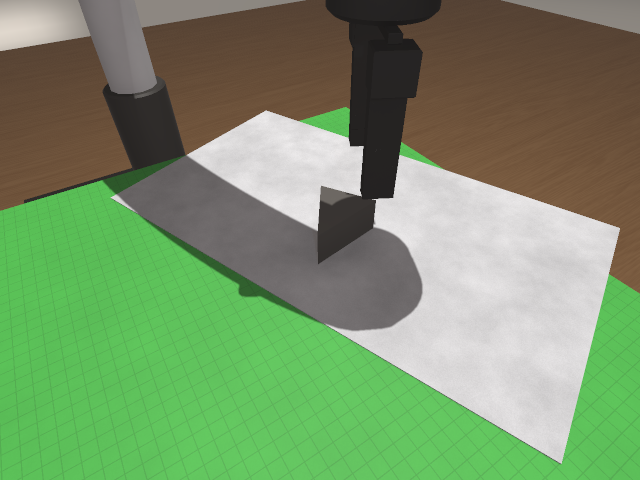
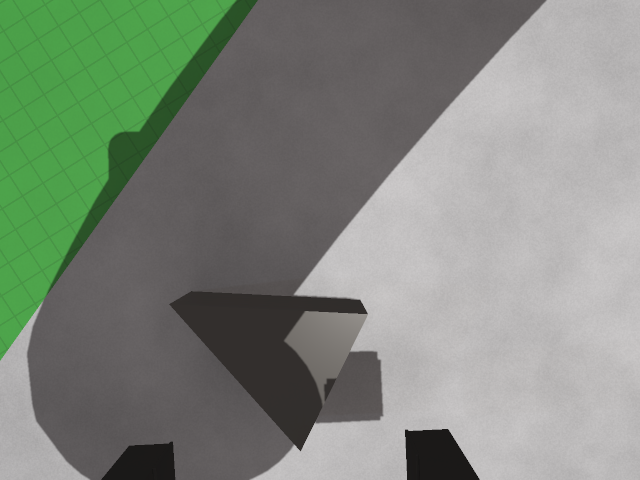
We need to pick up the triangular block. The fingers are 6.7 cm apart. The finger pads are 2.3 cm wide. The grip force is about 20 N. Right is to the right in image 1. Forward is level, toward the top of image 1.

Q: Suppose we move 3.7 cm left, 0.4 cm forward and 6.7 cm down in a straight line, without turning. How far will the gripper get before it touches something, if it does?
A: About 4.3 cm
